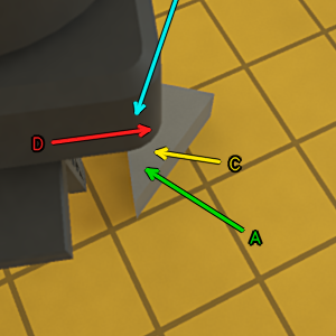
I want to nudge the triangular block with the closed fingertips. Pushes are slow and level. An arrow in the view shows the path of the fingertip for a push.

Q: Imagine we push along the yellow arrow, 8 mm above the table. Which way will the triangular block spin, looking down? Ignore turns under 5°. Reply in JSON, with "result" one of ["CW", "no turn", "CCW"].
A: {"result": "CW"}
